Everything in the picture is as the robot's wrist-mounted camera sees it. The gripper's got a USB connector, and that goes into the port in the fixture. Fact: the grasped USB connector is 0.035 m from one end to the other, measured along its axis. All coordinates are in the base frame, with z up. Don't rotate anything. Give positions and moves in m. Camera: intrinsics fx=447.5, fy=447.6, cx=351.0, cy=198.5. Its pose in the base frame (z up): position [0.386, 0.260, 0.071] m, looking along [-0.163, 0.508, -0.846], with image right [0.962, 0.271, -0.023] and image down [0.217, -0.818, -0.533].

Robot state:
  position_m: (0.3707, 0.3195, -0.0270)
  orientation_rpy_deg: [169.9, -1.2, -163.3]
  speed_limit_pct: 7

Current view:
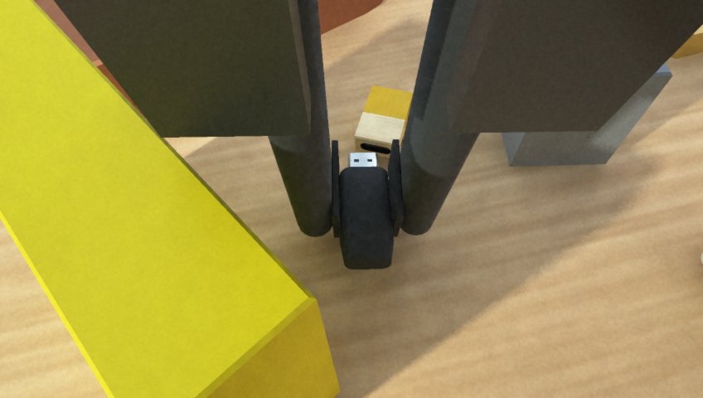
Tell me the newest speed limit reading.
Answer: 7%
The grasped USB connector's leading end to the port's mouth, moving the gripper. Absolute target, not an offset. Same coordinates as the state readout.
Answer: (0.3736, 0.3227, -0.0270)
